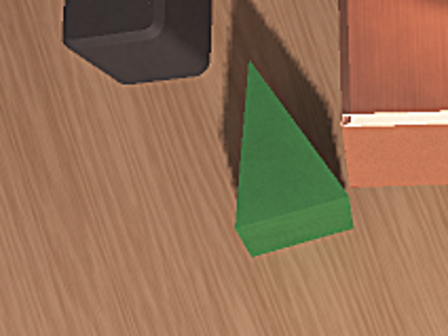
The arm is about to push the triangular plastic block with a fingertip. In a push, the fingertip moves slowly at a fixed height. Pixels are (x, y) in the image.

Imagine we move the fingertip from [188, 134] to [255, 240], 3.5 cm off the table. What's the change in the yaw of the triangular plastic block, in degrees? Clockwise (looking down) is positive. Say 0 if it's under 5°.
-23
